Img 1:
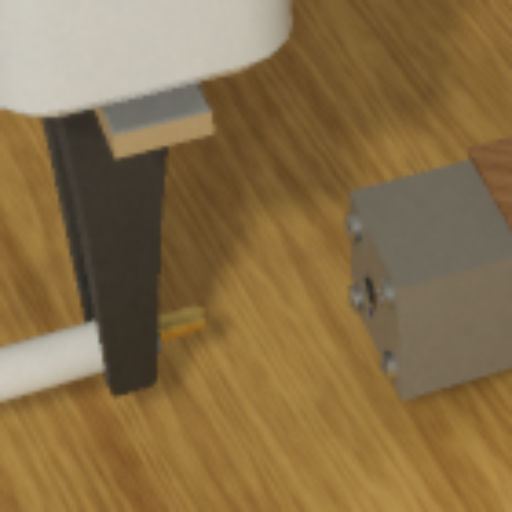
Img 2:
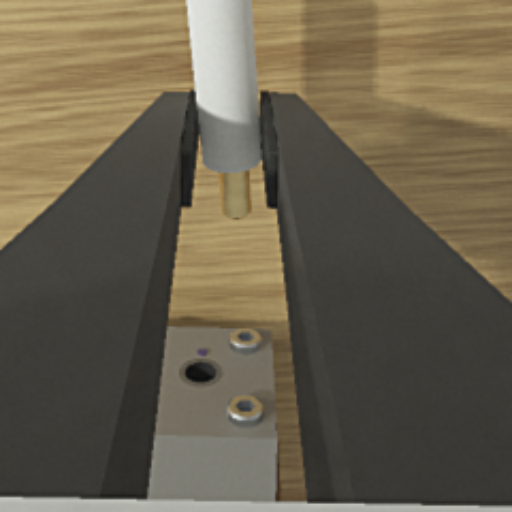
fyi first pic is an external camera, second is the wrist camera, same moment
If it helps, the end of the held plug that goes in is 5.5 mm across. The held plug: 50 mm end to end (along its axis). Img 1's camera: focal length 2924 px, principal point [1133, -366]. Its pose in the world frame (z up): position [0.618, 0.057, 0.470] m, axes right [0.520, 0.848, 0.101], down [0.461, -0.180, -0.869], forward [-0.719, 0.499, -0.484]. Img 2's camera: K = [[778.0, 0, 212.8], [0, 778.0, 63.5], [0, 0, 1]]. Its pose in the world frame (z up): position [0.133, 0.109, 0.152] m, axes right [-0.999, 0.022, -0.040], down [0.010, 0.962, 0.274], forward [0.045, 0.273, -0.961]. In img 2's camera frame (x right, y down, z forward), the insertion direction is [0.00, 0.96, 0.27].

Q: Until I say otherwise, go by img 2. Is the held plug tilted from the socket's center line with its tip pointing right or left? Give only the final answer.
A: Right

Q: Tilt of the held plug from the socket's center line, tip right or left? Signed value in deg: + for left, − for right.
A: -4.8

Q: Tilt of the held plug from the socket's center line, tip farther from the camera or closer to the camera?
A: Farther

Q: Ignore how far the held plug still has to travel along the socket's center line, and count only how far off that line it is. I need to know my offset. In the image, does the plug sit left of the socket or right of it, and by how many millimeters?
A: Right of it, 6.7 mm
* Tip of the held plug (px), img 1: [203, 315]
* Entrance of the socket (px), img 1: [370, 291]
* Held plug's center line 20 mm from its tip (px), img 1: [108, 343]
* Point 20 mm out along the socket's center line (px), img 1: [278, 317]
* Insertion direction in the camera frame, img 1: [0.86, -0.17, 0.48]
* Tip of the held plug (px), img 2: [237, 213]
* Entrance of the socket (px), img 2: [200, 372]
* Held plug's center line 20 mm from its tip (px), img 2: [228, 112]
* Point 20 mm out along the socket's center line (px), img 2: [200, 280]
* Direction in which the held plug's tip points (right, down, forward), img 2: [0.08, 0.94, 0.33]
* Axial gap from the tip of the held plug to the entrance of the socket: 33.9 mm
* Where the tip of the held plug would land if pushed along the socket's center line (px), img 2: [235, 373]
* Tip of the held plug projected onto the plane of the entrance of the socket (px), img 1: [361, 271]

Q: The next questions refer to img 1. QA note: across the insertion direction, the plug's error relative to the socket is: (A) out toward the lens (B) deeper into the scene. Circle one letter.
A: B

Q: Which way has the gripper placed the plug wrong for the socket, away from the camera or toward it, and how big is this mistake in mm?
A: Away from the camera, 4.9 mm.
